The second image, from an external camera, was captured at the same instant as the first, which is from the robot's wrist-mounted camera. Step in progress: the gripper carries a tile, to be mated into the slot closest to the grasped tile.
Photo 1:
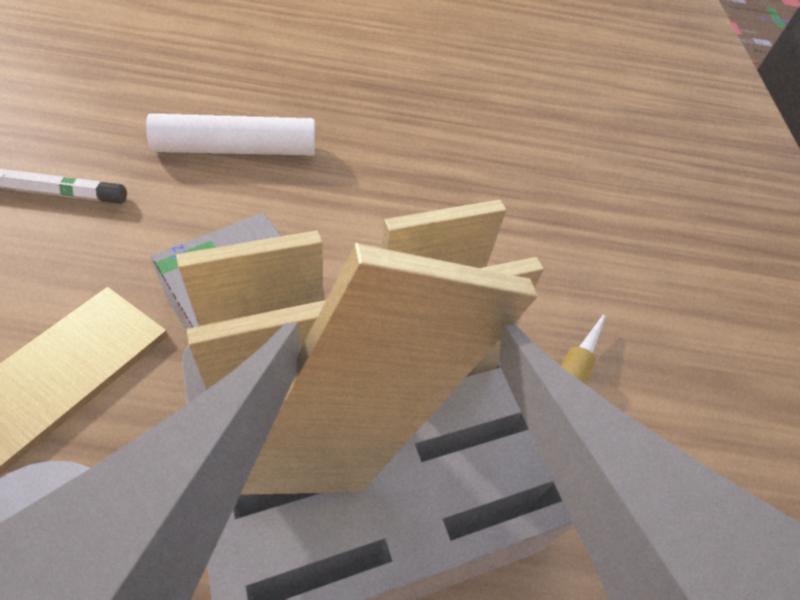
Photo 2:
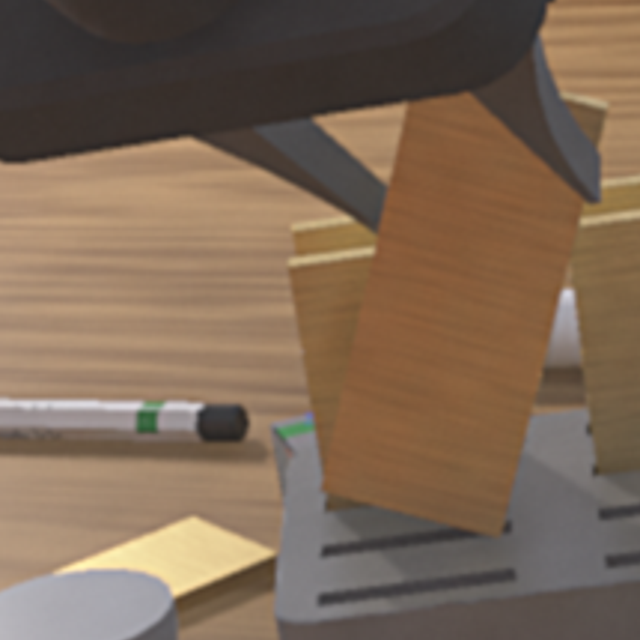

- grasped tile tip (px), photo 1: [300, 485]
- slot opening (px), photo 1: [300, 488]
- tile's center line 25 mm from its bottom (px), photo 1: [331, 442]
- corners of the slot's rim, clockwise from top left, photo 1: [231, 497], [361, 459], [367, 479], [234, 519]
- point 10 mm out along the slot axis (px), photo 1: [299, 476]
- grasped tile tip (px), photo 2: [411, 511]
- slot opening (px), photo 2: [416, 539]
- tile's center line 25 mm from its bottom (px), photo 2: [439, 392]
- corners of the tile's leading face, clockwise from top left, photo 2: [323, 483], [502, 531], [499, 539], [319, 491]
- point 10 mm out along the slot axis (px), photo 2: [409, 492]
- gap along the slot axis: 6.5 mm
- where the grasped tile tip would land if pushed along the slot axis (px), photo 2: [415, 542]
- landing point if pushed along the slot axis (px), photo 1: [301, 493]
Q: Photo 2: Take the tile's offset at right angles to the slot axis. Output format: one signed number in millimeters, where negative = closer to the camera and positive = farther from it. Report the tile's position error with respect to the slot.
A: -1.4
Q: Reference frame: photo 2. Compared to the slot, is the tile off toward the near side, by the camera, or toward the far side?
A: Toward the near side, 1.4 mm.
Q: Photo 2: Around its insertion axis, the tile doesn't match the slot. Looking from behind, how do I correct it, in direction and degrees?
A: Counter-clockwise by 9°
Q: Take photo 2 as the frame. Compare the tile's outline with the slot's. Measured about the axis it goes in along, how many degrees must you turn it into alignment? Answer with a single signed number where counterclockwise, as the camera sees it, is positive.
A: +9 degrees
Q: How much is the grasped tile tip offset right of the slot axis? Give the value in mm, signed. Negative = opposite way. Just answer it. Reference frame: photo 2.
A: -0.2
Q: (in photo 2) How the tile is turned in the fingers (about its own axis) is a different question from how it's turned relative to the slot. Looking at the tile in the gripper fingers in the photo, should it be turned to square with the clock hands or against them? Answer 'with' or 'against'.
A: with
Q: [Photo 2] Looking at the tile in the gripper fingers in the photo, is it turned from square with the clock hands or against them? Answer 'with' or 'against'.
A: against
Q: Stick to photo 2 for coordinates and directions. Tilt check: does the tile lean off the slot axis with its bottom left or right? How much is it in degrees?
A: 21 degrees left
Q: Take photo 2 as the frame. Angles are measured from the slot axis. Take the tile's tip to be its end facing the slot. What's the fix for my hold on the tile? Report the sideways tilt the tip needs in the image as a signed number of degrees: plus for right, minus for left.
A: 21°
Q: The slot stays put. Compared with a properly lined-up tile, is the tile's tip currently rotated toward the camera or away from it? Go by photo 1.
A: The tip is rotated 3° toward the camera.
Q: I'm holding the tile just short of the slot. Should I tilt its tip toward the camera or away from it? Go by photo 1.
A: Away from the camera.
